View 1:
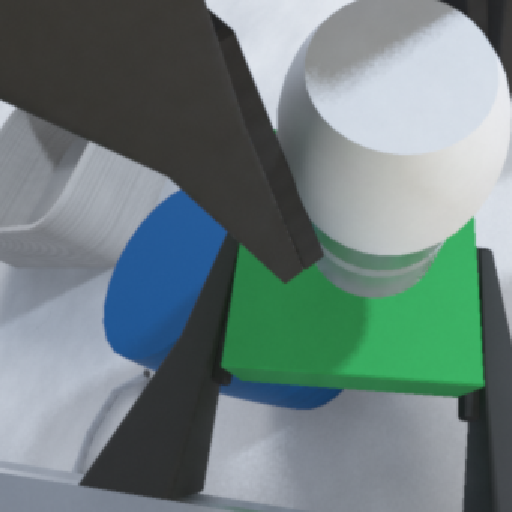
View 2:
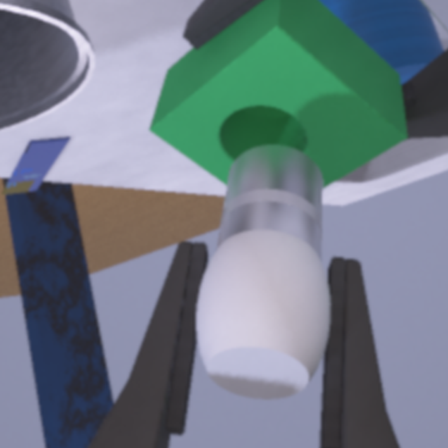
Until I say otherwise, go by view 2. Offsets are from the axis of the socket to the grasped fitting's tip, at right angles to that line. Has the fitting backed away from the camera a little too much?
No
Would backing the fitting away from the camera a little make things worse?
No
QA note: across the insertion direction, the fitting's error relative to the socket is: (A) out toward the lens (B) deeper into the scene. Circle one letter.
A
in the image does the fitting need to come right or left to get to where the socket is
left
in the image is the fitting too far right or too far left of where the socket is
too far right
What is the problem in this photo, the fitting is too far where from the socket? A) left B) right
B
